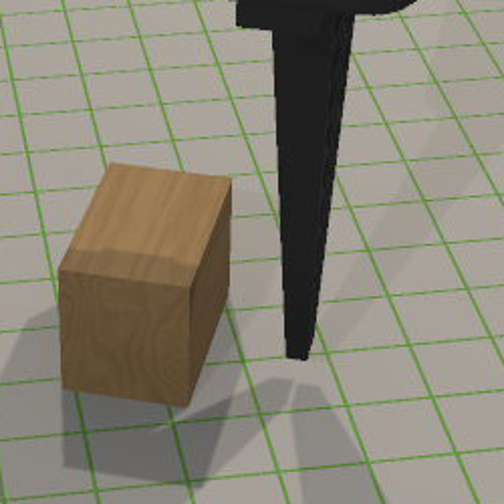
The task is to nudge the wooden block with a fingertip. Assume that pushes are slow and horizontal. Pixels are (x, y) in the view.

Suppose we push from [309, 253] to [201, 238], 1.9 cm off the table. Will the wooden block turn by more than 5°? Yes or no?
Yes
